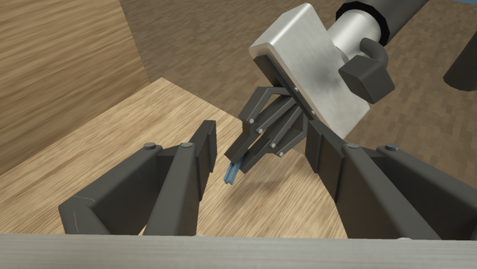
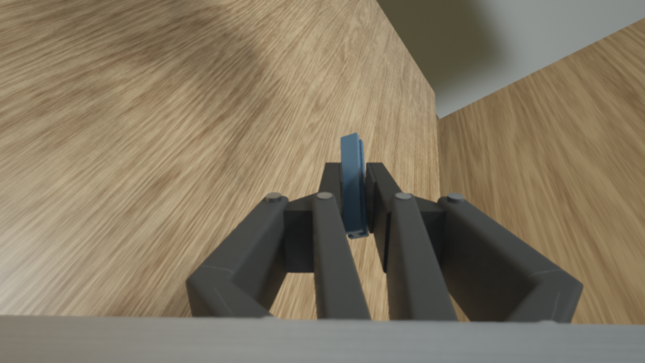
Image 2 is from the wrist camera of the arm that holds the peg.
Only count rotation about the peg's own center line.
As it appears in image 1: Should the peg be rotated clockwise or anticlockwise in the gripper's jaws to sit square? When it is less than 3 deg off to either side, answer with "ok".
Anticlockwise
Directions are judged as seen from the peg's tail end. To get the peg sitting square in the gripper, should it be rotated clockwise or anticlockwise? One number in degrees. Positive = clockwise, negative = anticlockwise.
+27.1
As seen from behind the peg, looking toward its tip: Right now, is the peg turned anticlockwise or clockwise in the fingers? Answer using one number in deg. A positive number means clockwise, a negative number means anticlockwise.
-27.1
